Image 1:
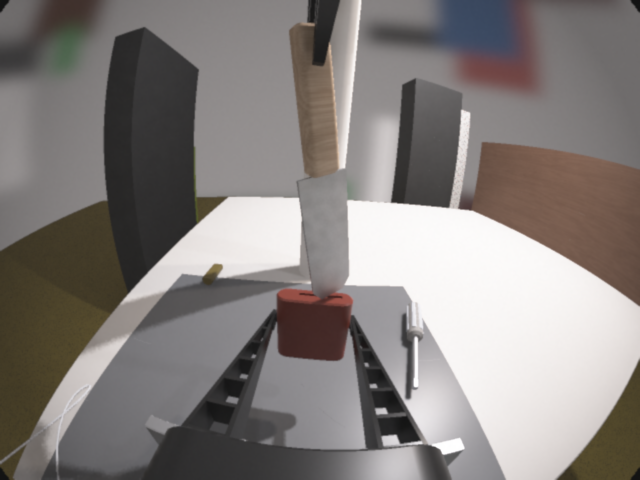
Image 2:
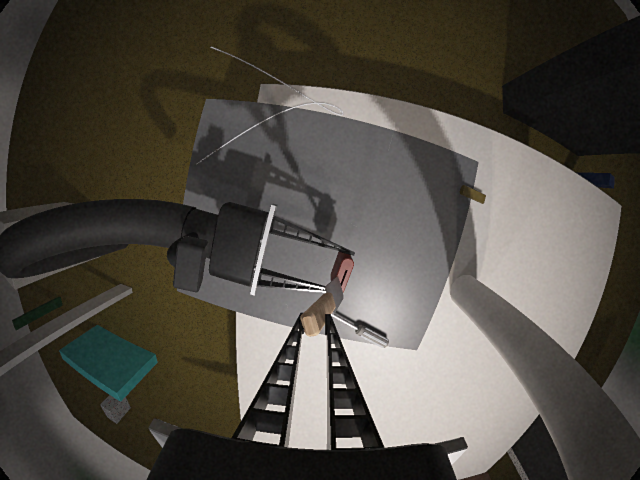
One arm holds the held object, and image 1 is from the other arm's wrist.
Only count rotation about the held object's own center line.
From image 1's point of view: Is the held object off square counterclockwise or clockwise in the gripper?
counterclockwise

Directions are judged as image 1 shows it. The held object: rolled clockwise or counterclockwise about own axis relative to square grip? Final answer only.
counterclockwise
